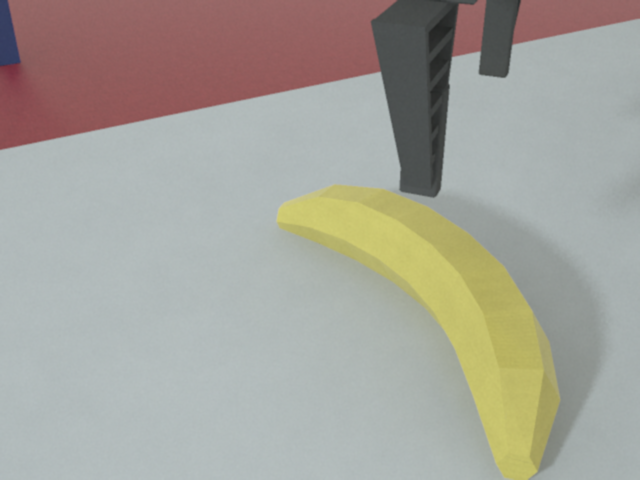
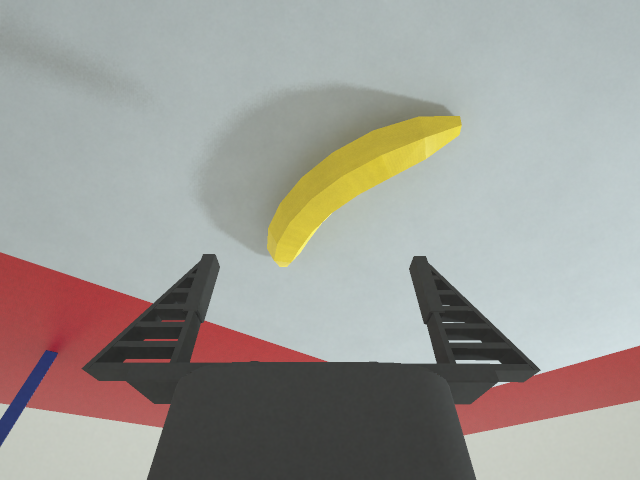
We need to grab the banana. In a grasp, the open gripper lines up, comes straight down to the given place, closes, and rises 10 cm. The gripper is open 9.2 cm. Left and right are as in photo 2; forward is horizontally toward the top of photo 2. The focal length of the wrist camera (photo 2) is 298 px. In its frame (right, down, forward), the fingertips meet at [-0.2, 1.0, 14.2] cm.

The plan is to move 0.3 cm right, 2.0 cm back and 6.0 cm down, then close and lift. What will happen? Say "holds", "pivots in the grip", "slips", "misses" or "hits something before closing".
holds
